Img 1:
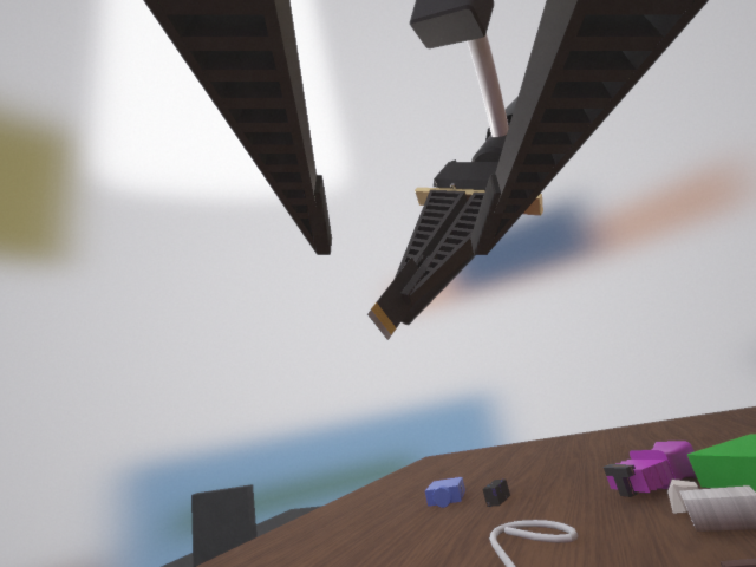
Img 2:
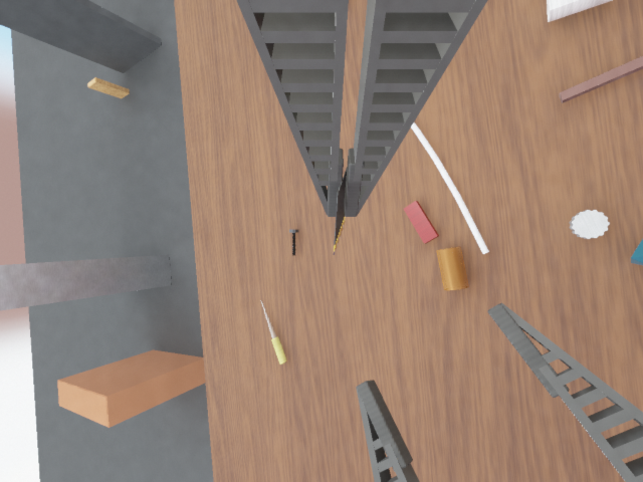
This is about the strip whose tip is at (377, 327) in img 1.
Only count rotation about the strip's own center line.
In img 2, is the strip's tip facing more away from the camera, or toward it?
Away
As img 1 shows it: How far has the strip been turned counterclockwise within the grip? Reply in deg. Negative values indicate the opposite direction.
17
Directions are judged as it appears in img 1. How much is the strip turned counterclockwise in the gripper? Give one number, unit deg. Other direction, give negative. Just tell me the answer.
17
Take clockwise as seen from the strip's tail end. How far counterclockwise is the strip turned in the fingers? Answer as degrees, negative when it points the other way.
-17
